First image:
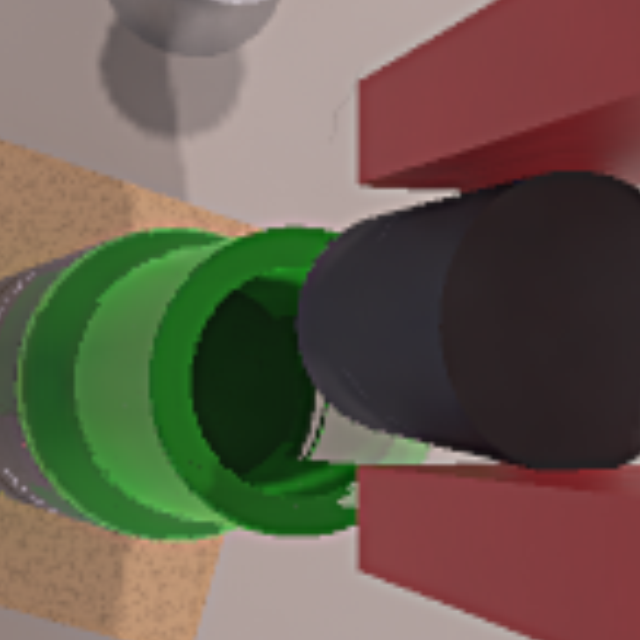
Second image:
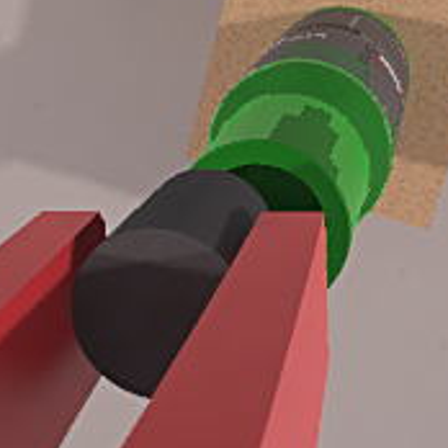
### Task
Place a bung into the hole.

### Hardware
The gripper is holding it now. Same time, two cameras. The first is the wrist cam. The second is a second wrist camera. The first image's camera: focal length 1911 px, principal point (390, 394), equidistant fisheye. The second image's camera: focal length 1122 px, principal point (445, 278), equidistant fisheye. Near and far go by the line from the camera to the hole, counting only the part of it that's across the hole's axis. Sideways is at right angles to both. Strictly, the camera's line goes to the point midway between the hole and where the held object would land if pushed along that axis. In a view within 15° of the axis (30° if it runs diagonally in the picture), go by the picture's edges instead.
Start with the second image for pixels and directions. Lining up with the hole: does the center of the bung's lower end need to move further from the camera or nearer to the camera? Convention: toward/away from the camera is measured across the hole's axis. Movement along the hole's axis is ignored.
Further
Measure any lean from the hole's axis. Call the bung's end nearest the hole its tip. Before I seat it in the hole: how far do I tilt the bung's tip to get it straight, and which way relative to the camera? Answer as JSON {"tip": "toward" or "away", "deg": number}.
{"tip": "toward", "deg": 2}
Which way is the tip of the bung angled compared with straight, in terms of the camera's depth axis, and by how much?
Away from the camera, 2°
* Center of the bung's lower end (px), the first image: (400, 323)
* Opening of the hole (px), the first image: (302, 382)
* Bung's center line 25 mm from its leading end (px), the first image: (551, 323)
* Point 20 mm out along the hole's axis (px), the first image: (390, 380)
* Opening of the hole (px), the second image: (259, 230)
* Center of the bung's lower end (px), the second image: (207, 232)
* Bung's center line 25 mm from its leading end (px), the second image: (166, 303)
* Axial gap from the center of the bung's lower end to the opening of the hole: 12 mm
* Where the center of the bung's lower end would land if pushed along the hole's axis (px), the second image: (226, 203)
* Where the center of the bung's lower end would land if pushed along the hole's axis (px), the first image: (346, 328)
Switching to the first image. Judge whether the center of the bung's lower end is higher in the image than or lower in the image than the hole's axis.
Higher
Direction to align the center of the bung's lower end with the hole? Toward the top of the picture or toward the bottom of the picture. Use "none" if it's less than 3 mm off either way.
Down
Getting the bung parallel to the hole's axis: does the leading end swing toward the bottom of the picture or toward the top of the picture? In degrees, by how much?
Down, 2°
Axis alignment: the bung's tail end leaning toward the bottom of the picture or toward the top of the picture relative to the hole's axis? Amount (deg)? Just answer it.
Down, 2°
